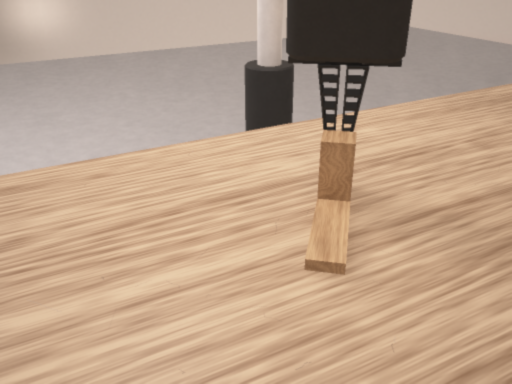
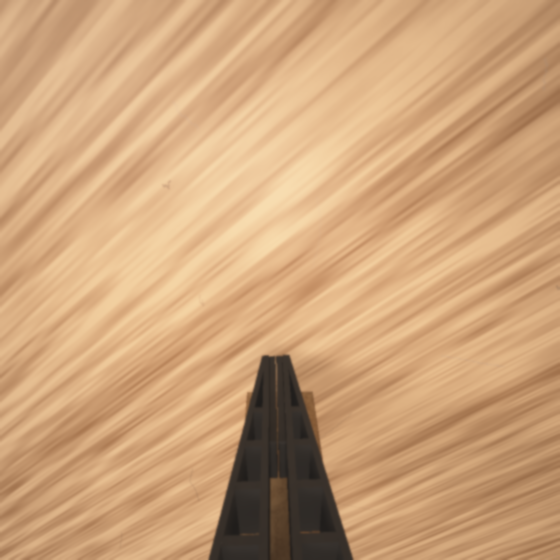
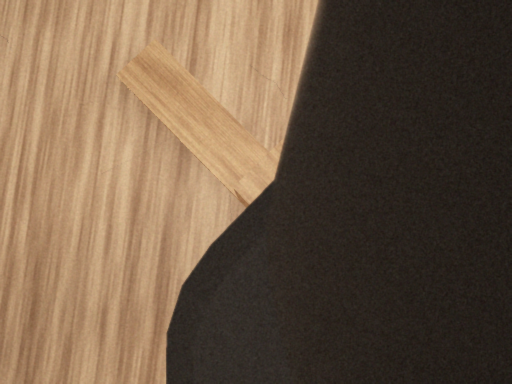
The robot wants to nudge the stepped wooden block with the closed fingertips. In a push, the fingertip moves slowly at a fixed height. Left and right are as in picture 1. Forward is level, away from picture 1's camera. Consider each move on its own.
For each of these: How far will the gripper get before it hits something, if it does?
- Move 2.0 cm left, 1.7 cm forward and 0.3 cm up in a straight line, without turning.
All the way
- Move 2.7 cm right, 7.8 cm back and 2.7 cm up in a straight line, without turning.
About 0.7 cm
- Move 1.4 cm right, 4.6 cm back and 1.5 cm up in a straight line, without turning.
About 0.7 cm
